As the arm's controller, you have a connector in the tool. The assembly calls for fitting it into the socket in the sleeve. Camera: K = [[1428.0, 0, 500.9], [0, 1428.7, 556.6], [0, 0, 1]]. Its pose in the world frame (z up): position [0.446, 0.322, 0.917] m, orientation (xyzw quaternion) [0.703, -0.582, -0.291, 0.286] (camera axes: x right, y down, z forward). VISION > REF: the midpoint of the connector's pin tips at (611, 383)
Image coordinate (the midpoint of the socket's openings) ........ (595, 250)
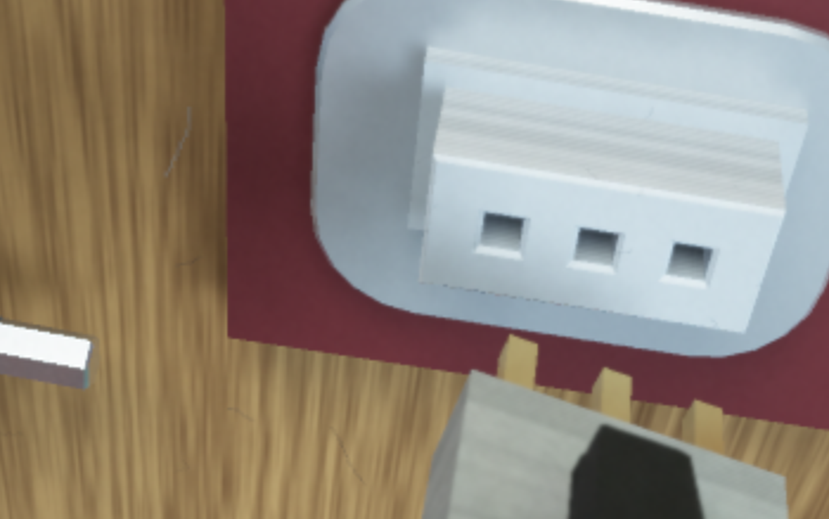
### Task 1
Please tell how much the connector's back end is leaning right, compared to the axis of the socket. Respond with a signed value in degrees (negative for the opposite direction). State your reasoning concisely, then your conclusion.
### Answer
Leading end at (611, 383)
10 mm back along its center line: (607, 465)
If it were straight, that would be at (608, 470)
The difference has a component of 1.0 px left
At about 13.25 px/mm, that's 1.0 / 13.25 = 0.1 mm
Its back end leans asin(0.1 / 10) = 1° that way, so its leading end points right
Answer: -1
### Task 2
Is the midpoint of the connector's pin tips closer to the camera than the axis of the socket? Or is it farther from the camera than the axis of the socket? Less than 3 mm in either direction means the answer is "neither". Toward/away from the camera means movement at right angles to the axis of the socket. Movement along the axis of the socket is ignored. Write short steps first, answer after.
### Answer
Leading end at (611, 383), socket at (595, 250)
Gap along the axis ≈ 11.8 mm
Pushed straight in, it lands at (614, 292)
Its miss has a component of 41.4 px farther from the camera
Scale that way ≈ 9.66 px/mm
Offset = 41.4 / 9.66 = 4.3 mm
Answer: farther
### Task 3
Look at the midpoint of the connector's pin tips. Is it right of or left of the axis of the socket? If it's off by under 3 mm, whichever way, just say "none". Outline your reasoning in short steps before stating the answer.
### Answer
Leading end at (611, 383), socket at (595, 250)
Gap along the axis ≈ 11.8 mm
Pushed straight in, it lands at (614, 292)
Its miss has a component of 21.1 px right
Scale that way ≈ 11.8 px/mm
Offset = 21.1 / 11.8 = 1.8 mm
Answer: none
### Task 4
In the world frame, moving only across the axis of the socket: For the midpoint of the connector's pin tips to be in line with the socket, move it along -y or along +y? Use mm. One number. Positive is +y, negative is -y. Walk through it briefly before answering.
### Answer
Move right ≈ -1.8 mm, along [0.17, -0.99, 0.00]
Move farther from the camera ≈ -4.3 mm, along [-0.99, -0.17, 0.00]
y: -1.8 × -0.99 + -4.3 × -0.17 = 2.5 mm
Answer: 2.5
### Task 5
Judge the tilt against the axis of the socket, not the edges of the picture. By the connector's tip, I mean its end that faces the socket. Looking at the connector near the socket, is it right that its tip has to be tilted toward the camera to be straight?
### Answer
Yes
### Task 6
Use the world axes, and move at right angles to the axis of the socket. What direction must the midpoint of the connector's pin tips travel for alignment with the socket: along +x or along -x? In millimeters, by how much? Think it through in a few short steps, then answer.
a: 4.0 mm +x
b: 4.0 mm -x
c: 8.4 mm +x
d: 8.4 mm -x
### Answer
Move right ≈ -1.8 mm, along [0.17, -0.99, 0.00]
Move farther from the camera ≈ -4.3 mm, along [-0.99, -0.17, 0.00]
x: -1.8 × 0.17 + -4.3 × -0.99 = 4.0 mm
Answer: a
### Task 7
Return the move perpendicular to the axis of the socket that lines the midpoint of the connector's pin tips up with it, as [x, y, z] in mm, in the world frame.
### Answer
[3.9, 2.5, 0.0]
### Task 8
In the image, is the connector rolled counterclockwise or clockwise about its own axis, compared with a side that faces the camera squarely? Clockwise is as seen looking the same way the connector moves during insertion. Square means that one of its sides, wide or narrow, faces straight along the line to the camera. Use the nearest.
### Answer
clockwise
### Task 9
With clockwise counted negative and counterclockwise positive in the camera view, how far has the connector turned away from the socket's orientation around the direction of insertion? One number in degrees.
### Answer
-12°
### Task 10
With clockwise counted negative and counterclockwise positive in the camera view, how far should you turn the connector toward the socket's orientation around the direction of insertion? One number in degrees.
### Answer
+12°
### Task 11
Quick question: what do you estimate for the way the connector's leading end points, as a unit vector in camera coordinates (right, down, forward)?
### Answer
[0.08, -0.71, 0.70]
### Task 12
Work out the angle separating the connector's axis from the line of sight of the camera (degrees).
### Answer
38
